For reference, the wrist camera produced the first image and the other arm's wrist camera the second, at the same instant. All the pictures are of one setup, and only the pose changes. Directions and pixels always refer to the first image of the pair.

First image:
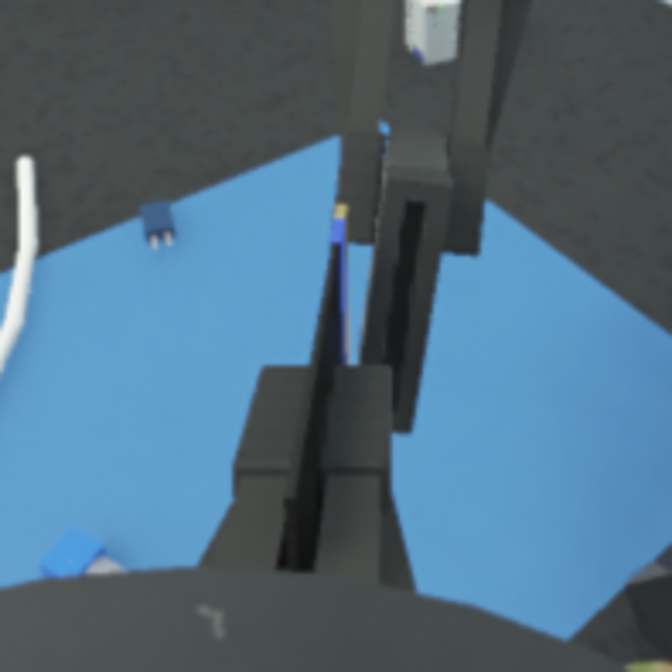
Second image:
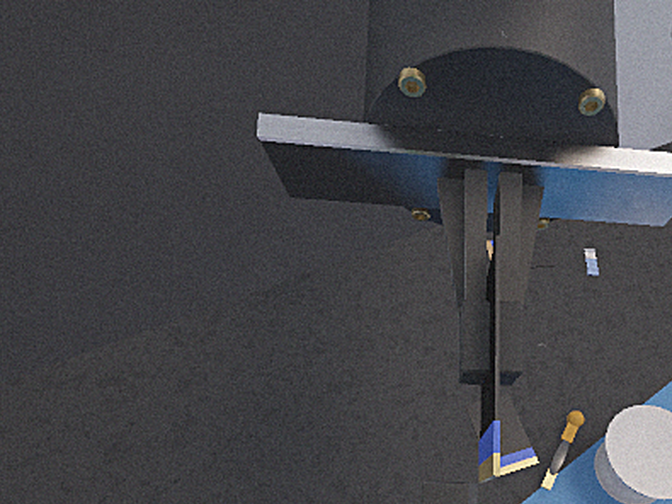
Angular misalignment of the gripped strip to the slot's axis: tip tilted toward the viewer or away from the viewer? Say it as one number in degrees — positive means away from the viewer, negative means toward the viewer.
-3

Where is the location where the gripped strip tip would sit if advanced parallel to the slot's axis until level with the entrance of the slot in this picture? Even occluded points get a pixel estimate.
(344, 305)

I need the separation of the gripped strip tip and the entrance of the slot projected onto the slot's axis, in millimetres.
0.8

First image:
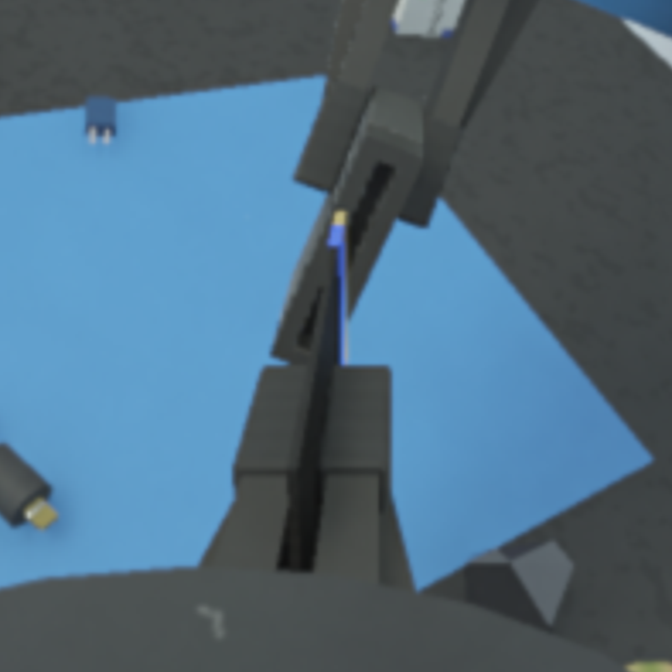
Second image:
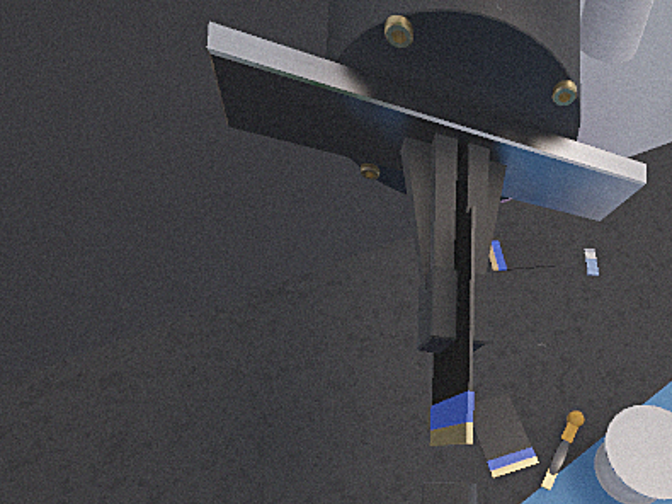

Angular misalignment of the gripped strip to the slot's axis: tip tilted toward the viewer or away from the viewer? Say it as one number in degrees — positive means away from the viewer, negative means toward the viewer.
3

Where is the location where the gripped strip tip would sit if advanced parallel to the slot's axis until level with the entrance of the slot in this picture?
(347, 285)

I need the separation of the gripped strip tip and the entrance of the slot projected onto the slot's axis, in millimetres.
8.2
